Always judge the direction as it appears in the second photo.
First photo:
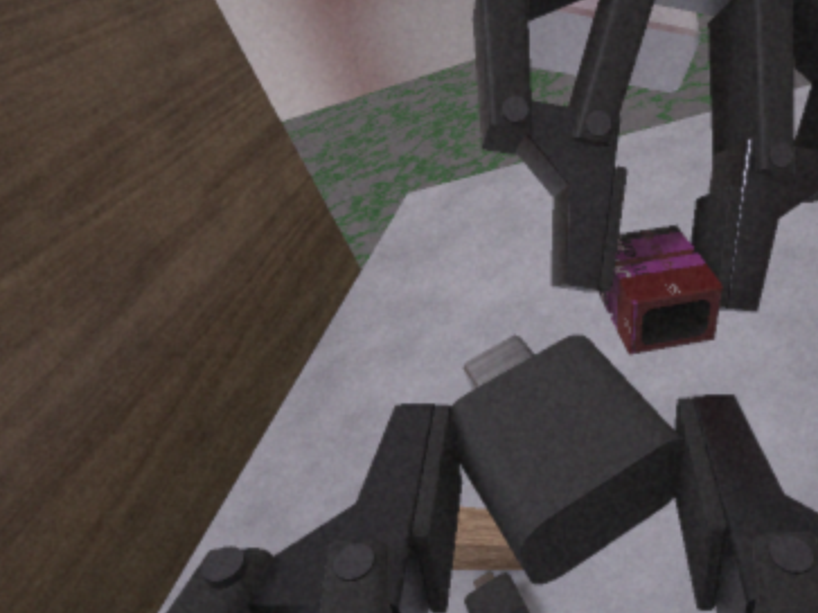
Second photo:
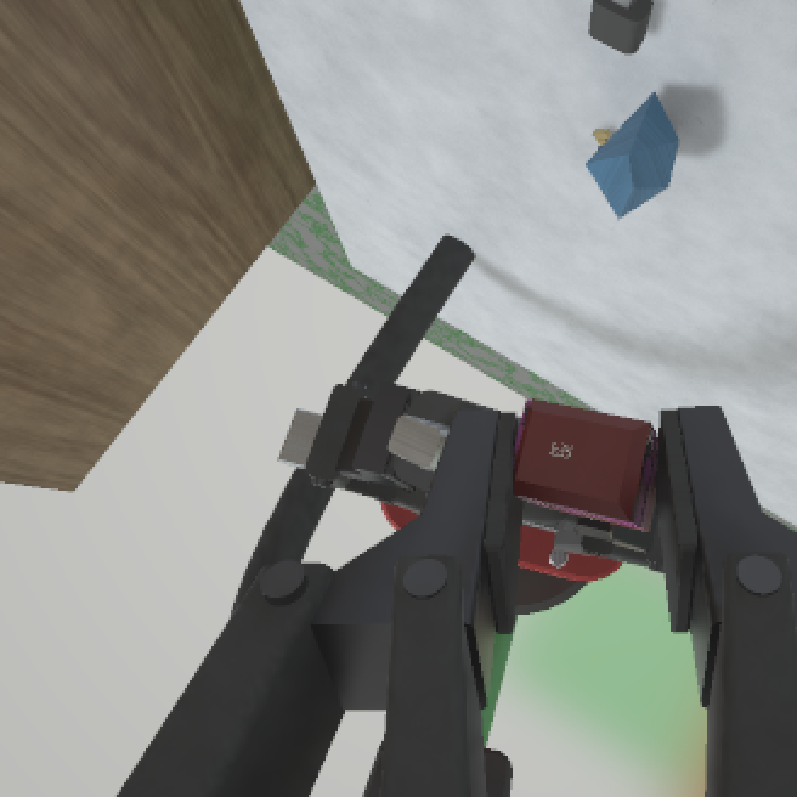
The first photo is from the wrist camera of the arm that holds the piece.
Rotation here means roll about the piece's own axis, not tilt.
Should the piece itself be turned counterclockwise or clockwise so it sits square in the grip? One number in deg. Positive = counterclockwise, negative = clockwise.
7
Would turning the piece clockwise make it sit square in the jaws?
No
